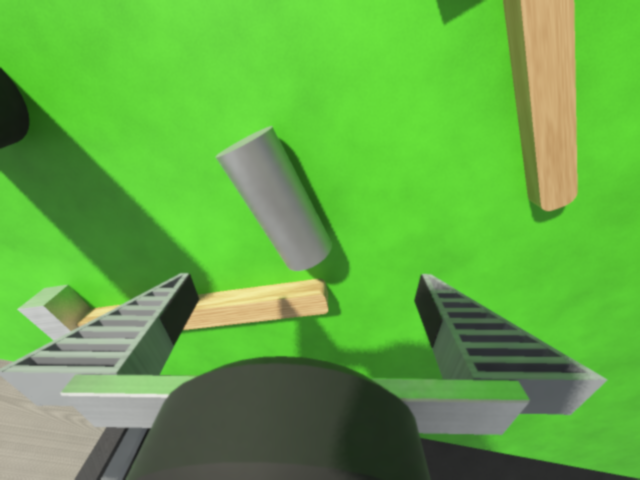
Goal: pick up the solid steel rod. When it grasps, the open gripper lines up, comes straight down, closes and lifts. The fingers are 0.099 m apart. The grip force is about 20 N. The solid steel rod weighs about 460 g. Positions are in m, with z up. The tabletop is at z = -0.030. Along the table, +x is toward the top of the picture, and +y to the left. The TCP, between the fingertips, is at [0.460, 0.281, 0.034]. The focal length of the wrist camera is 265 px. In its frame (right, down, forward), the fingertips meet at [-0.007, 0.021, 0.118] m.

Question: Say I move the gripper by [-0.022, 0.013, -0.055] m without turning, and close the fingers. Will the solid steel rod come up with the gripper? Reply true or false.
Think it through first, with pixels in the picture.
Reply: Open fingertips: [217, 253] and [366, 254]
Their height above the table: 0.009 m
Way in: clear.
The fingers overlap it by 0.023 m from their tips.
They meet a corner or a slope.
That's too steep for friction to hold.
Answer: false
